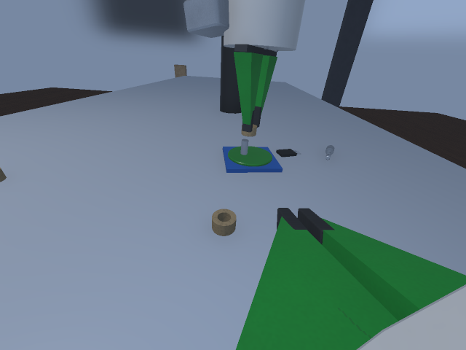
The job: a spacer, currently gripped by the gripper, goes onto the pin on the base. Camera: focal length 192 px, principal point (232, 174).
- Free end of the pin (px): (245, 140)
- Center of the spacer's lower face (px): (248, 134)
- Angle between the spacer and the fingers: 0°

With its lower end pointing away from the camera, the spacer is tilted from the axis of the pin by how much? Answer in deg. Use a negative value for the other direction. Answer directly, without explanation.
0

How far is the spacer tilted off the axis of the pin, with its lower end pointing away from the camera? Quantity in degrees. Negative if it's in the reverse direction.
0
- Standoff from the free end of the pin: 9.3 mm
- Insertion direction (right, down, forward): [-0.05, 0.86, 0.51]
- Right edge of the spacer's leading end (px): (256, 134)
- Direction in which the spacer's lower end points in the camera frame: [-0.05, 0.86, 0.51]
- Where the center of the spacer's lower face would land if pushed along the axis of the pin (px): (248, 140)
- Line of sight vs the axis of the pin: 70°

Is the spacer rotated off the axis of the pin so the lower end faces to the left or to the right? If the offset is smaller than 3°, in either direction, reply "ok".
ok

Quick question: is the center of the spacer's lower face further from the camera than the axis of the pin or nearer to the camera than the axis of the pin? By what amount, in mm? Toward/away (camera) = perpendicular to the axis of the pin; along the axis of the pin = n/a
Hard to tell from this view: probably between 14.0 mm nearer and 3.0 mm further. I'd look again from closer, or from another side.
